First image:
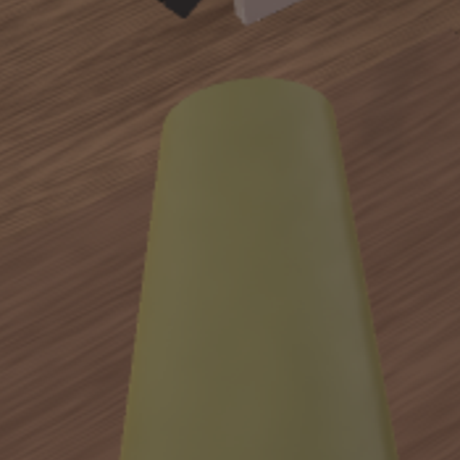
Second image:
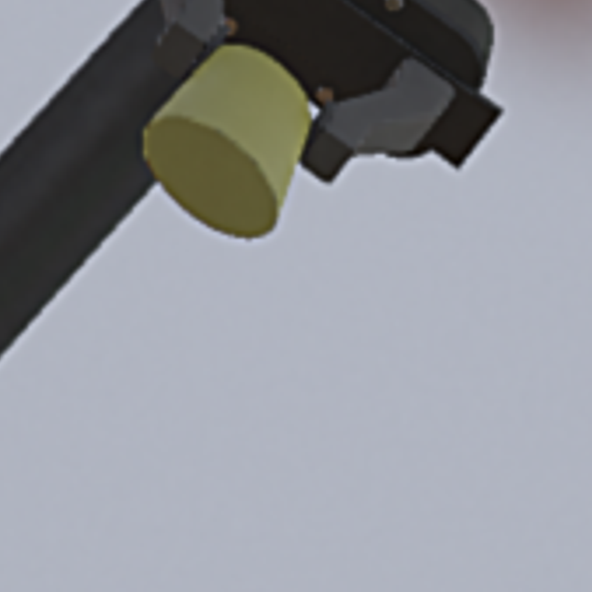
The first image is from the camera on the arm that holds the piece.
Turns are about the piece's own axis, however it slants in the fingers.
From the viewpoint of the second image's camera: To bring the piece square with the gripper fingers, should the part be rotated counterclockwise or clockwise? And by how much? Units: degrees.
5.5° counterclockwise
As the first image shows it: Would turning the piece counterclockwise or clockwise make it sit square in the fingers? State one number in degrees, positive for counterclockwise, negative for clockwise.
-5.5
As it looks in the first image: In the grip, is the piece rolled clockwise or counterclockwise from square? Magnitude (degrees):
5.5° counterclockwise
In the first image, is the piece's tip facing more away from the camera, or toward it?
away
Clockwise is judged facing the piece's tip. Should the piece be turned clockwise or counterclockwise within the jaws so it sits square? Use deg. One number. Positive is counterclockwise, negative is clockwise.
5.5
